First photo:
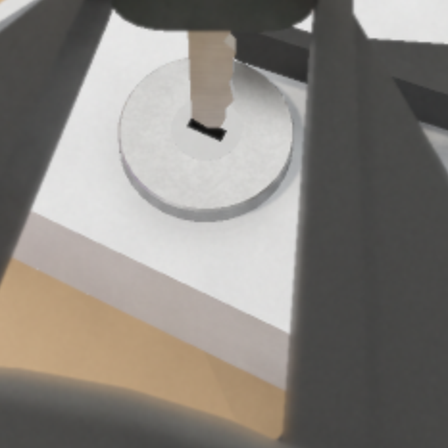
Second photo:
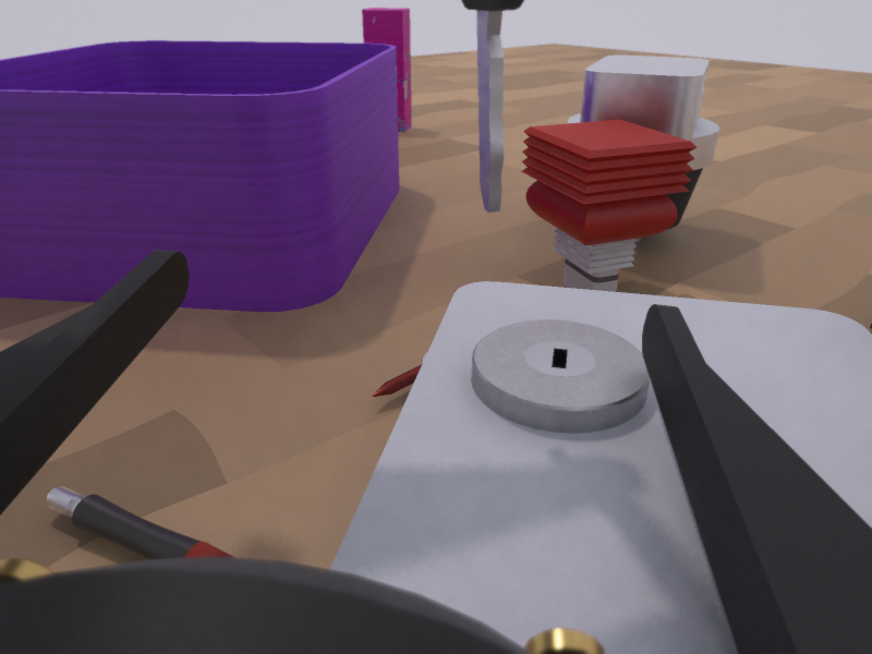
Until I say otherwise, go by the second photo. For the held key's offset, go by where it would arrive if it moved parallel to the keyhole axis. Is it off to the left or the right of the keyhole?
left
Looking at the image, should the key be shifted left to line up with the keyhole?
No
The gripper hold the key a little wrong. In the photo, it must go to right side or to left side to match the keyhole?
Right side
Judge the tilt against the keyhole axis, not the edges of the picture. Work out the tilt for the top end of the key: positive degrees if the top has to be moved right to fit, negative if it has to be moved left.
+2.9°
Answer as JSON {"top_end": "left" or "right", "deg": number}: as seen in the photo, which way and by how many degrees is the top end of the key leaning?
{"top_end": "left", "deg": 2.9}
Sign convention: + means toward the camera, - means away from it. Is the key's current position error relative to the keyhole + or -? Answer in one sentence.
The error is +.
